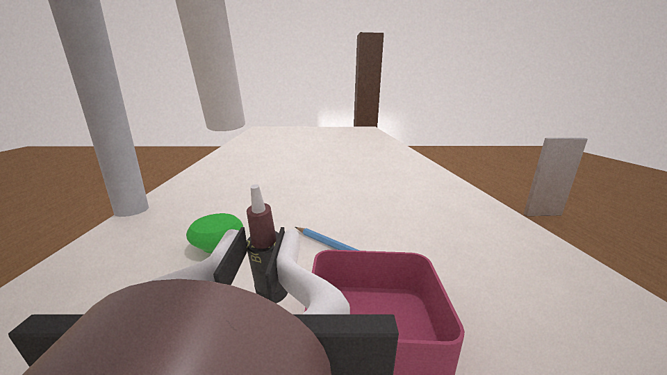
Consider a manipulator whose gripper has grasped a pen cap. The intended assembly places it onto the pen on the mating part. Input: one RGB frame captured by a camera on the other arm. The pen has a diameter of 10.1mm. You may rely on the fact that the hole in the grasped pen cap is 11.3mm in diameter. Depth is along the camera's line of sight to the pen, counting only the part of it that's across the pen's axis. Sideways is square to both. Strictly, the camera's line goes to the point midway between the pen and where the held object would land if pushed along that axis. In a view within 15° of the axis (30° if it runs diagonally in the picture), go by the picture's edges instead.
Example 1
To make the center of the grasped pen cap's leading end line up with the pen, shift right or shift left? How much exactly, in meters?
0.0057 m right
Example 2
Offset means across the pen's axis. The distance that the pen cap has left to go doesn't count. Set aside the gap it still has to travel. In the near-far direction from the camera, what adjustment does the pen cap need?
Move it nearer the camera.
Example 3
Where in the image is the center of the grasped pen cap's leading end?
(226, 125)
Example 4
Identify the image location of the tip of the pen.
(254, 186)
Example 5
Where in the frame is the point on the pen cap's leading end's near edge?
(227, 131)
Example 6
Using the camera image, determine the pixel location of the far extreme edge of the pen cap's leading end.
(226, 120)
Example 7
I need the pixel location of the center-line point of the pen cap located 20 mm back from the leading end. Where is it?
(214, 67)
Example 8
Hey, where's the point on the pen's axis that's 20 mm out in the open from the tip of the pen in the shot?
(245, 133)
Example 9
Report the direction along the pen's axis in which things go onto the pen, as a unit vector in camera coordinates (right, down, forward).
[0.00, 0.86, 0.51]
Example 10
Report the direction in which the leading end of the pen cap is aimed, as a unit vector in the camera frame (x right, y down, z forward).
[0.00, 0.86, 0.51]
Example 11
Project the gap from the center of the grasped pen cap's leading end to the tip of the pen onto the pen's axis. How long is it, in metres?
0.0177 m
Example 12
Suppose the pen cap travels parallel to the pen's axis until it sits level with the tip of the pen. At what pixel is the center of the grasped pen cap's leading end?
(235, 167)
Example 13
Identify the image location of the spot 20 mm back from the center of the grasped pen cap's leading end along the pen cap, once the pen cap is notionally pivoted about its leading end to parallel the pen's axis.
(214, 67)
